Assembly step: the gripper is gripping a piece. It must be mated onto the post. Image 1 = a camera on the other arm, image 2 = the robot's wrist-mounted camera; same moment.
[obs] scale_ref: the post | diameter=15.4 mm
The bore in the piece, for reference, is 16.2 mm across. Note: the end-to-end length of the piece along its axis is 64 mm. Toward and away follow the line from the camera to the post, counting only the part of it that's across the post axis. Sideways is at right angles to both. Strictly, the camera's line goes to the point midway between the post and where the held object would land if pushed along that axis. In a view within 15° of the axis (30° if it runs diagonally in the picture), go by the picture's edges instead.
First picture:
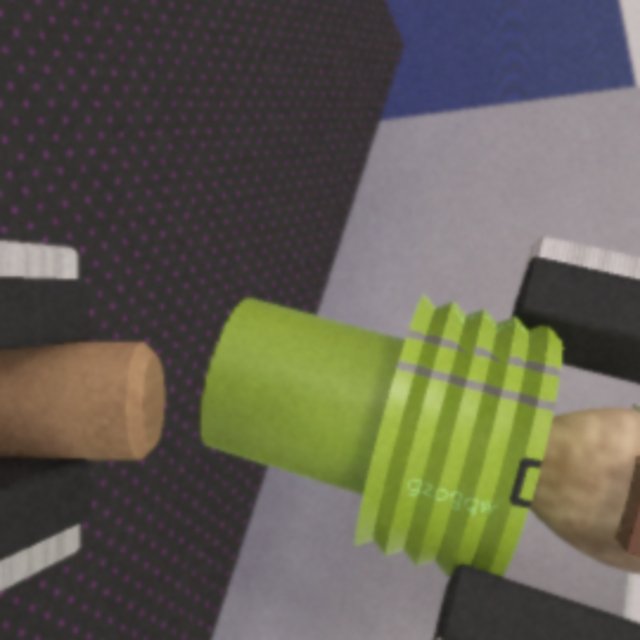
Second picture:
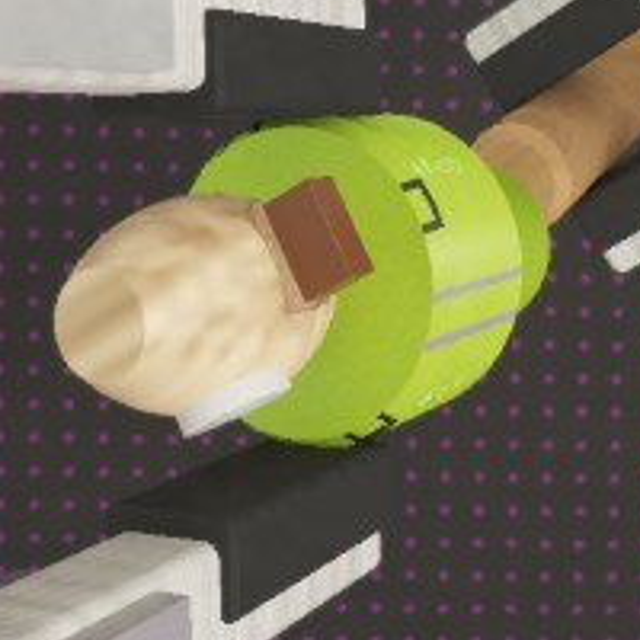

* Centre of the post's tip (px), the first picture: (154, 400)
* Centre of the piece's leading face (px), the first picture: (228, 371)
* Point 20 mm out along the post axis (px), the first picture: (307, 402)
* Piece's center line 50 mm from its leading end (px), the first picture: (625, 487)
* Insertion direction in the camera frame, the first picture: [-0.99, 0.01, 0.16]
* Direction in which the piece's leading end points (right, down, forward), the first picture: [-0.93, -0.25, 0.28]
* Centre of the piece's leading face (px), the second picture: (476, 243)
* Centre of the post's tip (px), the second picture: (513, 182)
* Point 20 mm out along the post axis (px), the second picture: (447, 238)
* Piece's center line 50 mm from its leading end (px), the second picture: (217, 300)
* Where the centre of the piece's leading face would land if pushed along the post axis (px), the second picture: (505, 217)
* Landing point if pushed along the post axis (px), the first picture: (160, 371)
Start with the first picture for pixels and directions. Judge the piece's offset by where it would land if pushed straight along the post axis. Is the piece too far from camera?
Yes
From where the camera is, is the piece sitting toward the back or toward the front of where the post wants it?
back
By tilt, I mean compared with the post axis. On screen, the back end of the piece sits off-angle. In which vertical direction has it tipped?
Down
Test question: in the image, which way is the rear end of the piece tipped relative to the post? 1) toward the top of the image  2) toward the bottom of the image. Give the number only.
2
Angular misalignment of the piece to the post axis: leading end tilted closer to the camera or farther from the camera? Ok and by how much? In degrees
Farther, 6°
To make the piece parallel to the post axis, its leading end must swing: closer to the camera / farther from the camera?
Closer
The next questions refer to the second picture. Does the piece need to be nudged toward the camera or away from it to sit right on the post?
Toward it
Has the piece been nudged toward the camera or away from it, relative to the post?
Away from it
